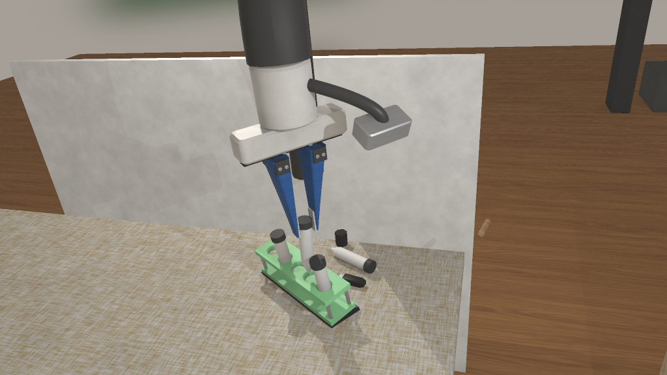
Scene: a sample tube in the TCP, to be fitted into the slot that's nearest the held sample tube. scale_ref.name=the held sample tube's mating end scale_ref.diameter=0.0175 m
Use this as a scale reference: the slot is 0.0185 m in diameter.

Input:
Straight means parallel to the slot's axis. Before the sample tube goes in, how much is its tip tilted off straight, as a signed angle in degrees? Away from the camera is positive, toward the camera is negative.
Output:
-3°

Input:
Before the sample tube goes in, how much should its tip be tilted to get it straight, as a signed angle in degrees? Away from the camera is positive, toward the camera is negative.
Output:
+3°

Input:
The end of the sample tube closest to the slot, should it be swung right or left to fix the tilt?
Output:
It should be swung right.

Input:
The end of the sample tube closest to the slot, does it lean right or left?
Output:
It leans left.
